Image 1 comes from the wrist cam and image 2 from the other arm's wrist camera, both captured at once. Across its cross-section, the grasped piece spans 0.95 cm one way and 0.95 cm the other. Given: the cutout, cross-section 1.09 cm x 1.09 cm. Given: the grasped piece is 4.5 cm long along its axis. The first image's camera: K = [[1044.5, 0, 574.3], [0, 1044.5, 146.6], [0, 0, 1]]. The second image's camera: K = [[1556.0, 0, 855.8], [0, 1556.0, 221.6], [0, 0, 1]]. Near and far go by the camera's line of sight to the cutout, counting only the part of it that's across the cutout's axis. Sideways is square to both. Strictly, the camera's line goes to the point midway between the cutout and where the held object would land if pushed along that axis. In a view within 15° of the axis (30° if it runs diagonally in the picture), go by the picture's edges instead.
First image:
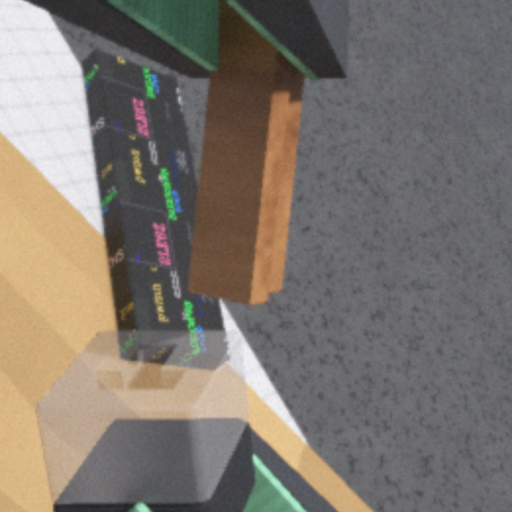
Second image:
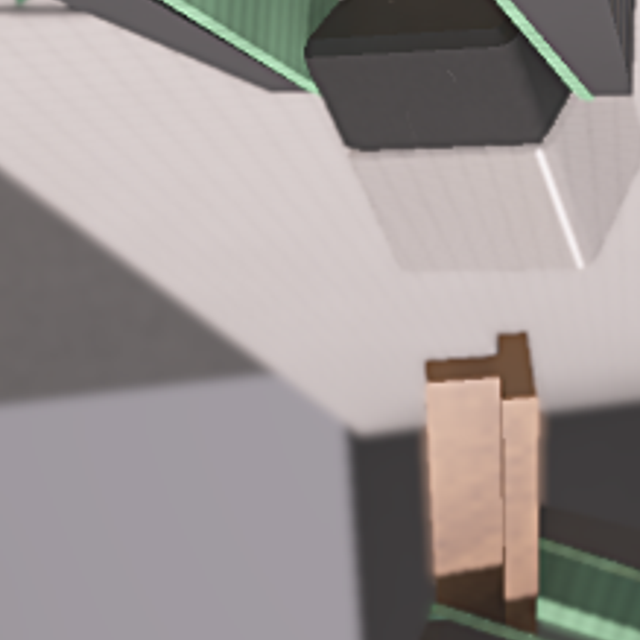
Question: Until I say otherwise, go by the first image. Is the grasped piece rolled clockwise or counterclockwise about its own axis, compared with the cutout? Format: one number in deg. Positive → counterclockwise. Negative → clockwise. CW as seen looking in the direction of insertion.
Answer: -25

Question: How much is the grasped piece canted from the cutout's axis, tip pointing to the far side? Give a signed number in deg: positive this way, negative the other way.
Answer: -12

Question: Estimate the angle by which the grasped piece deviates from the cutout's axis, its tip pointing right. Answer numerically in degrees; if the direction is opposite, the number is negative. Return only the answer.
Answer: -12

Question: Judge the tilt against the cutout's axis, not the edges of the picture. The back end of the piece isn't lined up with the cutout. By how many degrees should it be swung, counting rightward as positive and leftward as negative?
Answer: -12°
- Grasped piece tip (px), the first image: [245, 294]
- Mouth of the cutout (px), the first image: [143, 365]
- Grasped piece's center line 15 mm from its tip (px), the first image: [258, 173]
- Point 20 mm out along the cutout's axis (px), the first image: [123, 214]
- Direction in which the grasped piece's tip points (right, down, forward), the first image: [-0.12, 0.99, 0.04]
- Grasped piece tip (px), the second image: [479, 365]
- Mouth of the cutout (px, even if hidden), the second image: [528, 207]
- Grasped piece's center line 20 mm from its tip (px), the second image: [483, 525]
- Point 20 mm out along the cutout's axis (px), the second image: [589, 365]
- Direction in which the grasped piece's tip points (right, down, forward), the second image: [0.12, -0.82, -0.55]
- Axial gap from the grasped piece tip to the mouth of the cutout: 8 mm
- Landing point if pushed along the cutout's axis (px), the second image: [449, 296]
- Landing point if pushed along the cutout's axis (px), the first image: [251, 353]
